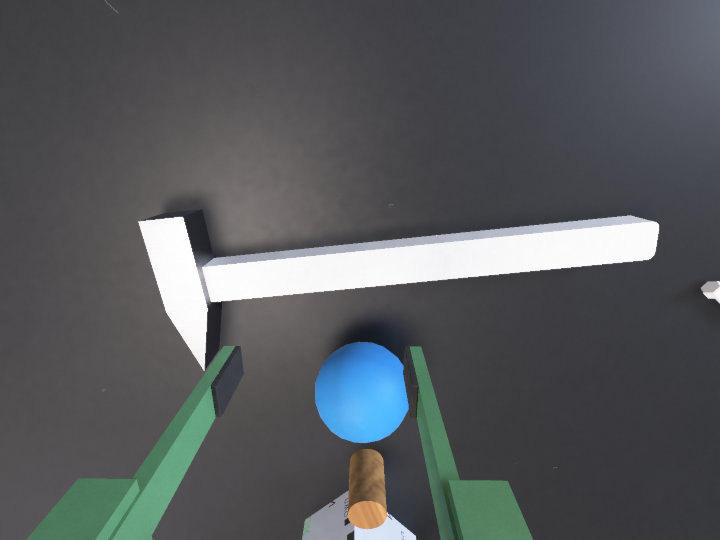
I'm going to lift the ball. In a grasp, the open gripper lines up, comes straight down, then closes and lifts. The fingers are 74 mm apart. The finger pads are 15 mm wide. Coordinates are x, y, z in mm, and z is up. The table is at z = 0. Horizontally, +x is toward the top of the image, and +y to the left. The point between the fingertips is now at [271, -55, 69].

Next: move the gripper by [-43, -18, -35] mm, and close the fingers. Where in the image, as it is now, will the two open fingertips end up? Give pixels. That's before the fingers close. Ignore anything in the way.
[299, 389] and [424, 389]

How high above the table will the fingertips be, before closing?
33 mm

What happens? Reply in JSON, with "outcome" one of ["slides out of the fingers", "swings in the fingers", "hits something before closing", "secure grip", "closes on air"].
{"outcome": "secure grip"}
